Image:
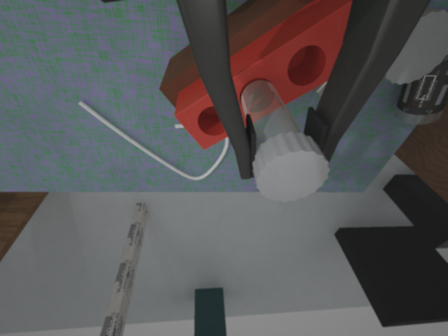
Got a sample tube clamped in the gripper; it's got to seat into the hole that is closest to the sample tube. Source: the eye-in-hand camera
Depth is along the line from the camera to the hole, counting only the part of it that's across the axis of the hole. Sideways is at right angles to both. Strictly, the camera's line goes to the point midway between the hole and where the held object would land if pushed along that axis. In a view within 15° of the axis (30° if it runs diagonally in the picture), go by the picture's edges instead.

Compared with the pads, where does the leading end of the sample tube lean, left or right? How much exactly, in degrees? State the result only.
0°

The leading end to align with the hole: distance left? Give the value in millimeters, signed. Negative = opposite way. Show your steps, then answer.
Leading end at (258, 97), hole at (257, 96)
Gap along the axis ≈ 4.1 mm
Pushed straight in, it lands at (257, 94)
Its miss has a component of 0.6 px right
Scale that way ≈ 1.49 px/mm
Offset = 0.6 / 1.49 = 0.4 mm
So: 0.4
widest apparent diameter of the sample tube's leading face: 33 px
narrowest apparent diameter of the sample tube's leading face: 29 px
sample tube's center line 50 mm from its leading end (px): (275, 139)
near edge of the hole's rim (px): (249, 80)
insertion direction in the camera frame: [-0.09, -0.67, 0.74]
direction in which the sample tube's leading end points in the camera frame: [-0.06, -0.67, 0.74]
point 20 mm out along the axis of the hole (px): (263, 109)
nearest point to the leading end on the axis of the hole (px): (258, 98)
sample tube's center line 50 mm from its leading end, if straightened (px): (278, 138)
